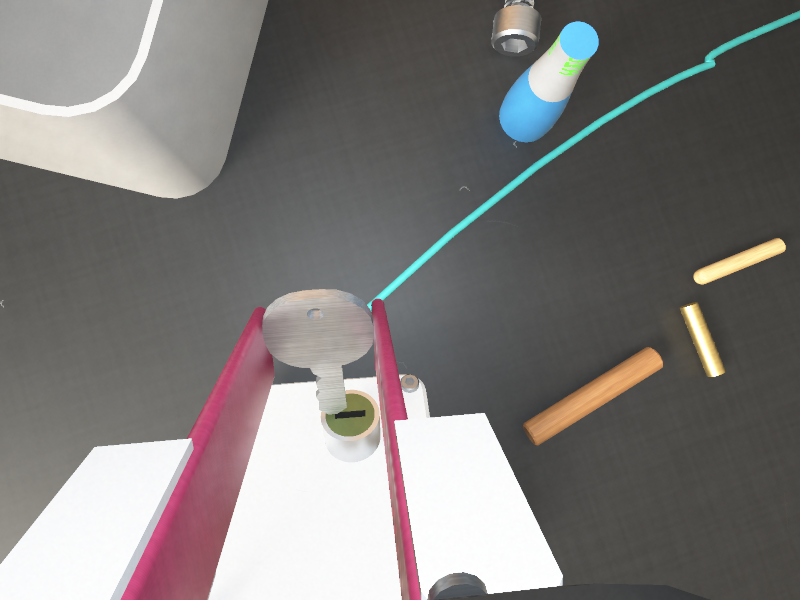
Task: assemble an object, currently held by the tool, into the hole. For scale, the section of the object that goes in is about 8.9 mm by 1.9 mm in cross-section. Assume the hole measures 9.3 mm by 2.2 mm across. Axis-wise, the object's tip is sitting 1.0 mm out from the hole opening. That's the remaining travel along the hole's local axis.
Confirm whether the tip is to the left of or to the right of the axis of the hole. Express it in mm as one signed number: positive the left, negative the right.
5.0
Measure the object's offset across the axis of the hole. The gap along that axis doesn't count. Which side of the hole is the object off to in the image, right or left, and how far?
Left, 5.0 mm
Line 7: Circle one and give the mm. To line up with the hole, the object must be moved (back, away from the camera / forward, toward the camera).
Forward, toward the camera, 1.4 mm
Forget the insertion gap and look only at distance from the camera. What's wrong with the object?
Too far from the camera.
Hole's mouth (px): (350, 414)
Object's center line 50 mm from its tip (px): (313, 299)
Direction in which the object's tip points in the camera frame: [0.00, 0.68, 0.74]
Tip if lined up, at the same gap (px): (349, 412)
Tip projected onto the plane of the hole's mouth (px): (333, 413)
